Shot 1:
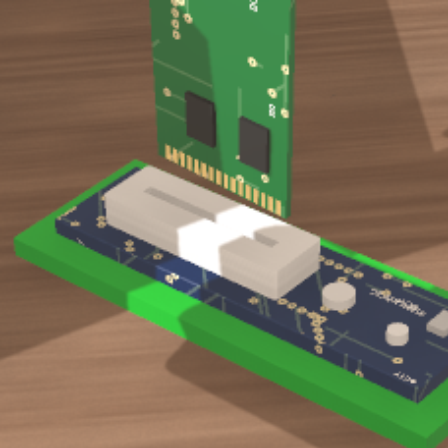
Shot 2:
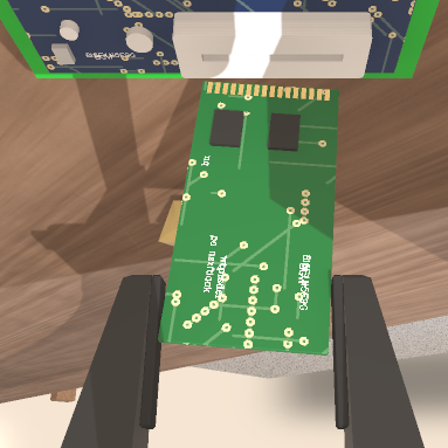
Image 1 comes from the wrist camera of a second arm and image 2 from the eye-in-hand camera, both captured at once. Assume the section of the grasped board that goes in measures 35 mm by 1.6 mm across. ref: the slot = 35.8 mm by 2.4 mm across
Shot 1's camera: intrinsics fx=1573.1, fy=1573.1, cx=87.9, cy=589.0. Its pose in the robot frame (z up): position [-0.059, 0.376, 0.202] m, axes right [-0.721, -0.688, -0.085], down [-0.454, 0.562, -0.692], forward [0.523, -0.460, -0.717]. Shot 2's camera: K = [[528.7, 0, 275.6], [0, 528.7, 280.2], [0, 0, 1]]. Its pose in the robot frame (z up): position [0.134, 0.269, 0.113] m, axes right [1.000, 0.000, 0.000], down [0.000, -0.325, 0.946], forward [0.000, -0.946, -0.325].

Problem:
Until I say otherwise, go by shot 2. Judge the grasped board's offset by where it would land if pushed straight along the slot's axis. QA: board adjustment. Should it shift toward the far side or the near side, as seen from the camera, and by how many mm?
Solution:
Near side, 4 mm

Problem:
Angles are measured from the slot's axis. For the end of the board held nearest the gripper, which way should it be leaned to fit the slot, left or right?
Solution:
right

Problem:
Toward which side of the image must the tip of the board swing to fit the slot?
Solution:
Left

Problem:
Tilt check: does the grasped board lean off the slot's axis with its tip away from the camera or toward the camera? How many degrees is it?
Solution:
away, 5°
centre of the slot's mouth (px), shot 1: (209, 216)
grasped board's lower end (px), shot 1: (223, 185)
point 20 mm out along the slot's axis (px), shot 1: (206, 131)
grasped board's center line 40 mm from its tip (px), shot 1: (219, 15)
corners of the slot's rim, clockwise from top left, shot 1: (143, 191), (150, 186), (279, 242), (271, 247)
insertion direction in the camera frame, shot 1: [0.08, 0.69, 0.72]
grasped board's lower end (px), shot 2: (271, 87)
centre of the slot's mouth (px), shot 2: (272, 57)
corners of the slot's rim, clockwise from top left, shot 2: (201, 54), (343, 54), (342, 61), (202, 61)
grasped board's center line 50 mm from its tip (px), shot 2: (252, 261)
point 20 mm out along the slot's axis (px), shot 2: (272, 124)
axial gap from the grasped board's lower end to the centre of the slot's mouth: 6 mm
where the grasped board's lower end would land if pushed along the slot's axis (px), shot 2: (271, 69)
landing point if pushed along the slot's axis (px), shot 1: (223, 207)
